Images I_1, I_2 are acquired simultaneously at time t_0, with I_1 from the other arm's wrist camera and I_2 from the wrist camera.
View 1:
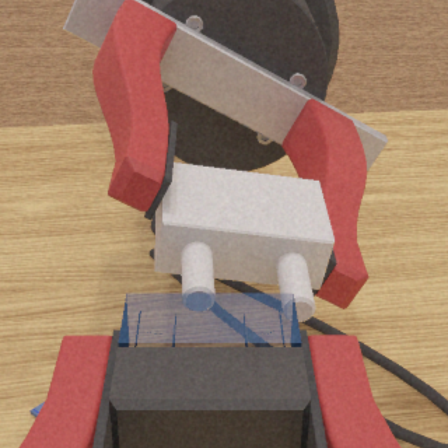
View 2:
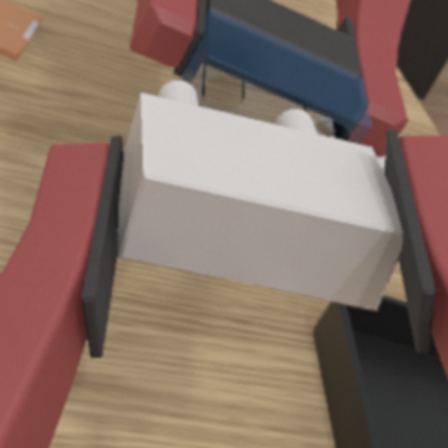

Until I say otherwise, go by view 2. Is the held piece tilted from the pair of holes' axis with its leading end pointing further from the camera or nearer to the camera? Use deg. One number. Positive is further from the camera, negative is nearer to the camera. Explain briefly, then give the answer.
If it were straight, the held piece would be seen about 31° from end-on
It's seen about 26° from end-on
Its back end leans 31 - 26 = 5° nearer to the camera, so its leading end points further from the camera
Answer: 5
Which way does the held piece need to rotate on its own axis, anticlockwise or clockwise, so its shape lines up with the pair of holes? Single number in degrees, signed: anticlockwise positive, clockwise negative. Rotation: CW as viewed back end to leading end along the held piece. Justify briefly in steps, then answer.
Across its leading end, its midline runs from (159, 92) to (310, 128)
Matched to the pair of holes, that would run from (163, 81) to (305, 139)
So it's rolled about 9° anticlockwise
Answer: -9
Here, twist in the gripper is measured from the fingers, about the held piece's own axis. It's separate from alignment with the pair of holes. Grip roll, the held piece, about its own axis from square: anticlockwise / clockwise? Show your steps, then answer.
Across its leading end, its midline runs from (159, 92) to (310, 128)
Square in the fingers, that would run from (156, 116) to (314, 105)
So it's rolled about 19° clockwise
Answer: clockwise
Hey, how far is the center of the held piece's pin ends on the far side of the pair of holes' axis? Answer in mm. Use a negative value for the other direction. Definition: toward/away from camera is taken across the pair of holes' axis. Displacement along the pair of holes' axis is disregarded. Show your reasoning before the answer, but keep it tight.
View 2: leading end at (235, 111), pair of holes at (276, 117)
View 1: leading end at (249, 306), pair of holes at (209, 317)
Let g be the gap along the axis, d the offset away from view 2's camera, and s the offset to the right in view 2
s ≈ -6.0 mm
In view 2 it looks -1.3 mm out along the axis: 0.53 g + 0.85 d + 0.03 s = -1.3
In view 1 it looks 1.9 mm out along the axis: 0.52 g - 0.75 d + 0.41 s = 1.9
Solving: g = 3.4 mm, d = -3.4 mm
Answer: -3.4
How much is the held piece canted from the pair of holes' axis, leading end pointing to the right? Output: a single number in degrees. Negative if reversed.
-6
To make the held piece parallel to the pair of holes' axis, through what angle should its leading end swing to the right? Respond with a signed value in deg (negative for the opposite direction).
6
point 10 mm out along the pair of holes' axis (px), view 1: (209, 288)
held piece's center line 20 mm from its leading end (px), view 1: (242, 241)
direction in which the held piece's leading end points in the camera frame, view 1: [0.04, 0.65, -0.76]
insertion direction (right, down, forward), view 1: [0.00, 0.54, -0.84]
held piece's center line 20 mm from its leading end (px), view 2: (250, 175)
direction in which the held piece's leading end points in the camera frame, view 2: [-0.08, -0.46, 0.88]
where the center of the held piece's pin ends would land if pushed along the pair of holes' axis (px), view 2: (235, 99)
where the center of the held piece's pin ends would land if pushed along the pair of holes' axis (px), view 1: (250, 316)
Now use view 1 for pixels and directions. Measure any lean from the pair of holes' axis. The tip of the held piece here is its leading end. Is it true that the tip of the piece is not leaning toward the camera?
Yes
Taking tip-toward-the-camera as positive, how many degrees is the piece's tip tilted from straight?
-8 degrees
